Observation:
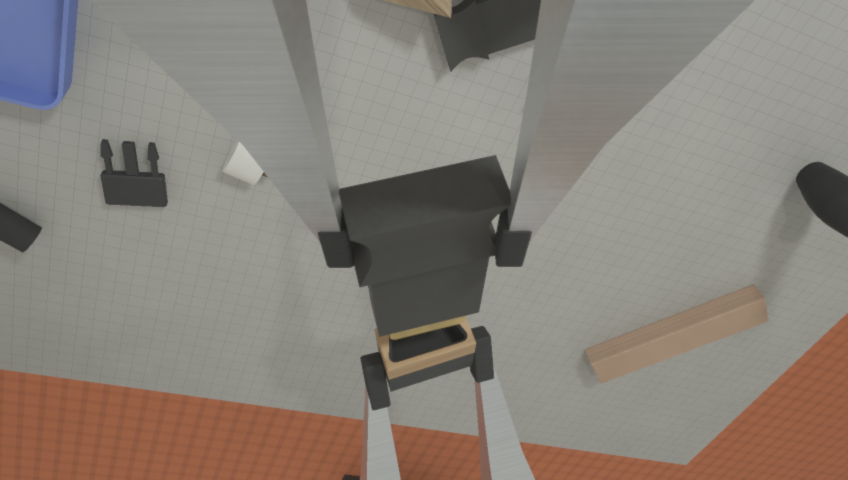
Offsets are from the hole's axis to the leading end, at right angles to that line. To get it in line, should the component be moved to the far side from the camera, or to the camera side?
To the camera side, 3 mm.
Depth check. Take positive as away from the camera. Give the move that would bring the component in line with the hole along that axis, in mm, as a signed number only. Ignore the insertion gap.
-3
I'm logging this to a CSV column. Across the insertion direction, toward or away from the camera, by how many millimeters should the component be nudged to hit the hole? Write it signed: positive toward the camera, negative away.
3
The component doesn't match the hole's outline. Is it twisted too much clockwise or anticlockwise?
clockwise
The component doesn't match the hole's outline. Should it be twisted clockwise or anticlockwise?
anticlockwise
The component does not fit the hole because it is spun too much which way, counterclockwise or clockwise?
clockwise
